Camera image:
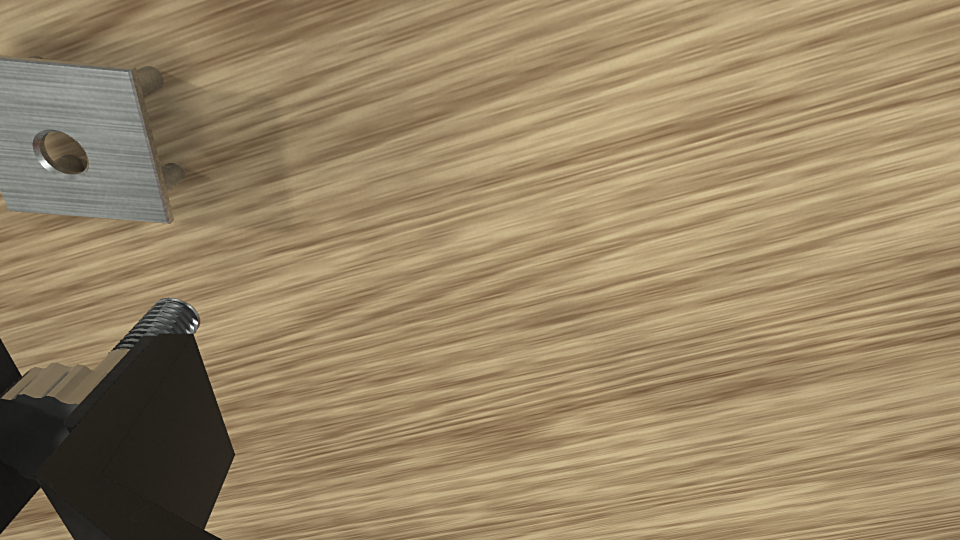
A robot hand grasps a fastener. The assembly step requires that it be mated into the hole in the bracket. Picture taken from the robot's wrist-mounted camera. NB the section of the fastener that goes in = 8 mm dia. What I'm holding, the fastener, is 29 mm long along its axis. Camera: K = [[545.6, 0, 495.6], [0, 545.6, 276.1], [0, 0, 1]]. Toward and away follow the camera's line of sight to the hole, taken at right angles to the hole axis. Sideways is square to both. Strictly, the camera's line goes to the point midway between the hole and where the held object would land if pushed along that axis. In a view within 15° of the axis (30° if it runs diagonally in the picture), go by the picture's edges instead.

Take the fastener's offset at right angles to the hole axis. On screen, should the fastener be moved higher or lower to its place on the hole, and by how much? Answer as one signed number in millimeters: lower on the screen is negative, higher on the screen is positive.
+33.4 mm
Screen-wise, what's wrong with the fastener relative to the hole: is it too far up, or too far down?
It's too far down on the screen.
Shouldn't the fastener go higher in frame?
Yes
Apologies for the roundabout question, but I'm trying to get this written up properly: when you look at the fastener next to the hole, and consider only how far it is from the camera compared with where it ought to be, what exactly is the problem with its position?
It's too close to the camera
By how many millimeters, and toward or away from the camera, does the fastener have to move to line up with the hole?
21.5 mm away from the camera.
